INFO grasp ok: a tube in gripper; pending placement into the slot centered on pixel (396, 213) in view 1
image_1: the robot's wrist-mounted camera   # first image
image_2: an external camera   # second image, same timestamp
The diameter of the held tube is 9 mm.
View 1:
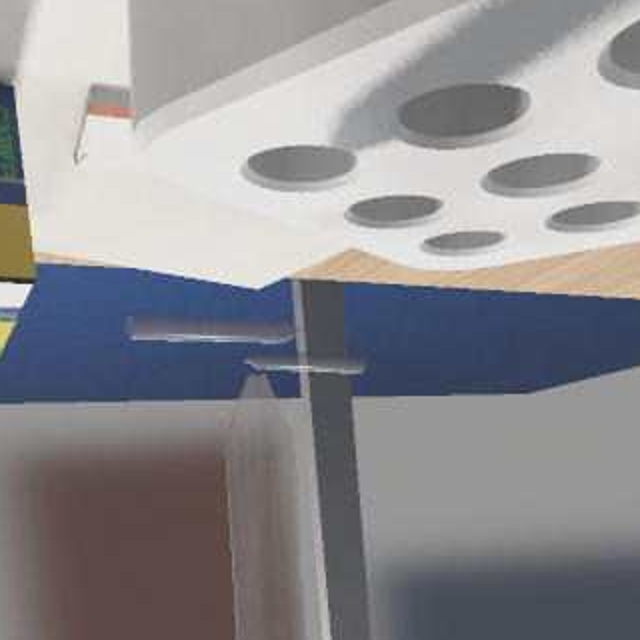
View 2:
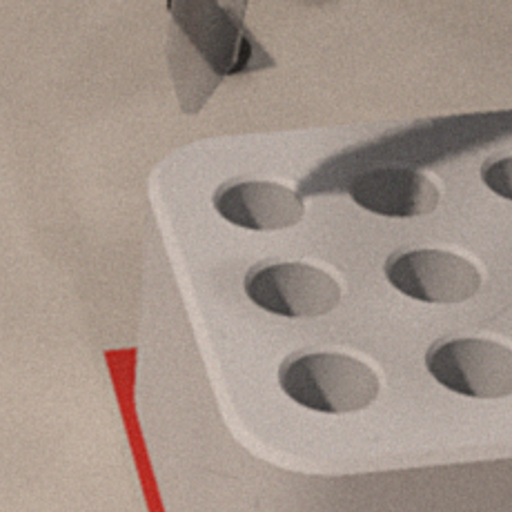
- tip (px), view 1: [255, 375]
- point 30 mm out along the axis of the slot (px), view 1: [390, 458]
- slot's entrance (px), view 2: [295, 285]
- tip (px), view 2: [189, 110]
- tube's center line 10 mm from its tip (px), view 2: [202, 39]
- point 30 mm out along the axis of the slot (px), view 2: [320, 84]
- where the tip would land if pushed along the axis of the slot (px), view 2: [180, 236]
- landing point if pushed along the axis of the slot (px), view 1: [254, 209]
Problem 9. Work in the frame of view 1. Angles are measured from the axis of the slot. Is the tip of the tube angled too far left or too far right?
Too far left
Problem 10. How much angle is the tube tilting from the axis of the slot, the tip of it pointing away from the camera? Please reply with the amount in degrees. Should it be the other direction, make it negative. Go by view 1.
5
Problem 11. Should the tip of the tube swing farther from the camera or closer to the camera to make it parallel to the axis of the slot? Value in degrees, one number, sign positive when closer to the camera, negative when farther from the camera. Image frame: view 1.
5
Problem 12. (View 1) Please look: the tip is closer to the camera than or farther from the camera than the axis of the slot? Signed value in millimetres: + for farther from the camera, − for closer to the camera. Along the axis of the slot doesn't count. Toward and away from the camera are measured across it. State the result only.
-2.3
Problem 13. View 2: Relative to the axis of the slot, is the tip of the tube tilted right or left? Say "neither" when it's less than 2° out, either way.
left
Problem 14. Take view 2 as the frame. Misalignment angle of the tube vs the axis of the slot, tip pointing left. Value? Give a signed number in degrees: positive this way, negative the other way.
5
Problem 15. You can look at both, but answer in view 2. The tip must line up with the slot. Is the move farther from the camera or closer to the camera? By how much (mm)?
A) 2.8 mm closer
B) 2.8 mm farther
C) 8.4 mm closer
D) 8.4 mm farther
C
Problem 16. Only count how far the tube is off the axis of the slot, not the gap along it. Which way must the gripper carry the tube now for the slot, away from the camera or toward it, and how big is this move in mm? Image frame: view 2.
Toward the camera, 8.4 mm.
